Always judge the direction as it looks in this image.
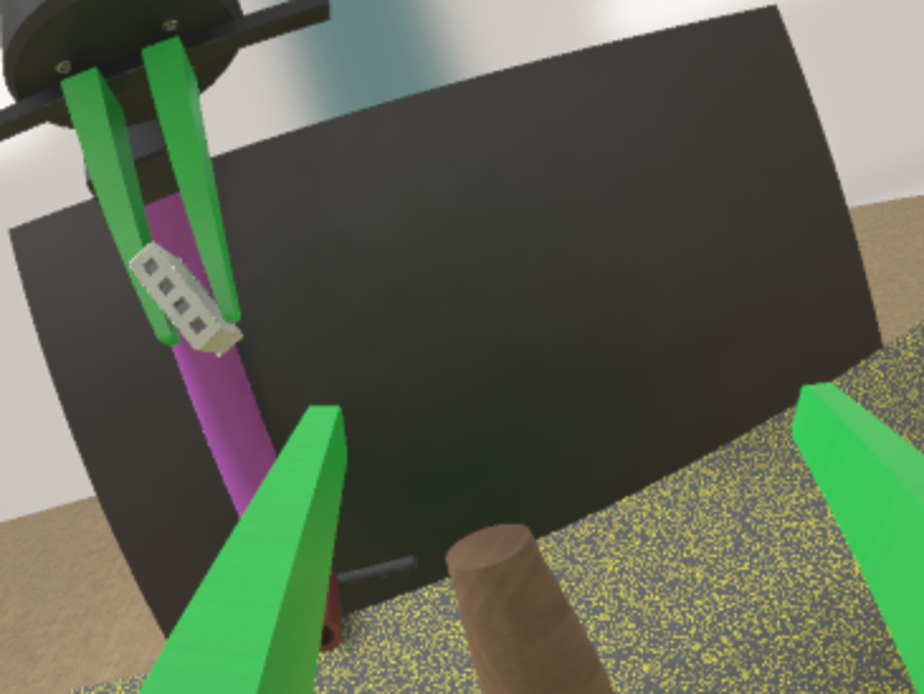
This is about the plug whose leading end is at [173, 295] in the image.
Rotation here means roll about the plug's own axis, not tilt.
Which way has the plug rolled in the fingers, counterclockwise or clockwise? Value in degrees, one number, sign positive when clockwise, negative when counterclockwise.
-20.3
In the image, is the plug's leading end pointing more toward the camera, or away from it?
Toward
